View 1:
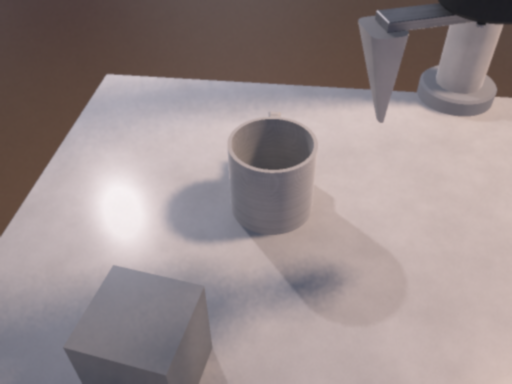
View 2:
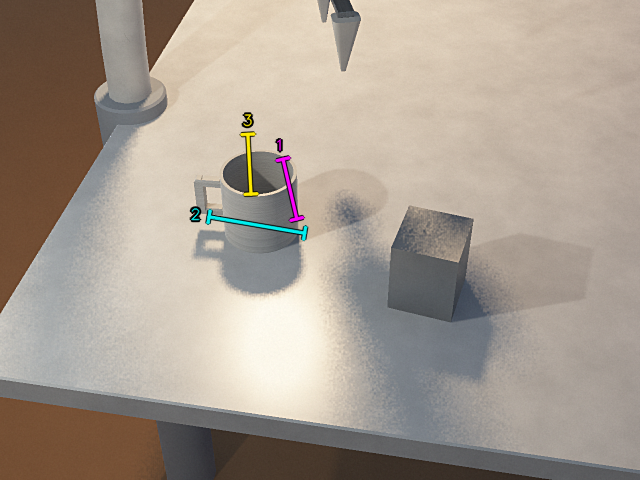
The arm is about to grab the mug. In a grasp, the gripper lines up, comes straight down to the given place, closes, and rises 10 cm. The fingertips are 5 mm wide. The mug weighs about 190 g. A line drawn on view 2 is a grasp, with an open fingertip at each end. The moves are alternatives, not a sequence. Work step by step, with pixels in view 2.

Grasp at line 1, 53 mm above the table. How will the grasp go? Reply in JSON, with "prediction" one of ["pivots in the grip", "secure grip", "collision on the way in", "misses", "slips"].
Open fingertips: (282, 159) and (296, 218)
Way in: clear.
The fingers overlap it by 23 mm from their tips.
They meet a corner or a slope.
That's too steep for friction to hold.
Answer: {"prediction": "slips"}

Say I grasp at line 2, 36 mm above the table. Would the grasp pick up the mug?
Open fingertips: (209, 216) and (304, 233)
Way in: clear.
The fingers overlap it by 40 mm from their tips.
They meet a corner or a slope.
That's too steep for friction to hold.
Answer: No.
